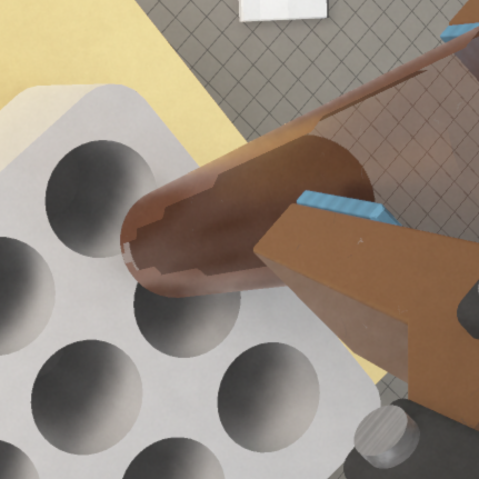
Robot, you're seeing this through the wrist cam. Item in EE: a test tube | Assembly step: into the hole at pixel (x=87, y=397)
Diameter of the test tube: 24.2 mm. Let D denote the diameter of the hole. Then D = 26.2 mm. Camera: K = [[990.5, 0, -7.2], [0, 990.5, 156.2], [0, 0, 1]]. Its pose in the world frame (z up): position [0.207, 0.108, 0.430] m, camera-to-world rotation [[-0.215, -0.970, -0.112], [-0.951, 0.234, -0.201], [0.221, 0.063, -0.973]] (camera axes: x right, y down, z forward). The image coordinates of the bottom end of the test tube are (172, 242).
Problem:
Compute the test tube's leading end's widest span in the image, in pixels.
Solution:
99
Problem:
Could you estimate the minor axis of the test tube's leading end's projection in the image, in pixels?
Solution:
94
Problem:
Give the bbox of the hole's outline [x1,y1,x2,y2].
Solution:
[30, 340, 142, 454]
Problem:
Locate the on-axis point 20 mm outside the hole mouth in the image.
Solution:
(118, 426)
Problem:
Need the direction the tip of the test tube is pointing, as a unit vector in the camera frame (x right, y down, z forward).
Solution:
[-0.11, 0.17, 0.98]
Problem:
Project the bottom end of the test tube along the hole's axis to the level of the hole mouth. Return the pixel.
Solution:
(164, 239)
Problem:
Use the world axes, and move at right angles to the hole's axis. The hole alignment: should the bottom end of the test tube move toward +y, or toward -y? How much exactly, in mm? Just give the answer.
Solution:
25.3 mm +y
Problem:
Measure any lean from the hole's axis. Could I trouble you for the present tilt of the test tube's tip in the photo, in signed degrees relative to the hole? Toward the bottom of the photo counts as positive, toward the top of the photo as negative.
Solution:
+13°
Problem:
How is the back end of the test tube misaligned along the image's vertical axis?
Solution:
Tilted up
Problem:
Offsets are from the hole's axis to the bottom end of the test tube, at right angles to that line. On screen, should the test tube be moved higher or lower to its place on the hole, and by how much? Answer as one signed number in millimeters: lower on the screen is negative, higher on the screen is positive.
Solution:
-34.9 mm
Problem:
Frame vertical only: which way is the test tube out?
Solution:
Toward the top
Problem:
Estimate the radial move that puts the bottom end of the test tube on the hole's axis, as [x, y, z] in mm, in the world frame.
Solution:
[-30.1, 25.3, 0.0]
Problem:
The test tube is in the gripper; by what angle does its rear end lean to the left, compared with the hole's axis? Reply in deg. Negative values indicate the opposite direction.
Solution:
6
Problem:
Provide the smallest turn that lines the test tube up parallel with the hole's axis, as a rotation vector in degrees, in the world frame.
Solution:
[3, -15, 0]
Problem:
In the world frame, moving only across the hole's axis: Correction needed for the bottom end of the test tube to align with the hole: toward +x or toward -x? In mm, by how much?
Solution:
30.1 mm -x
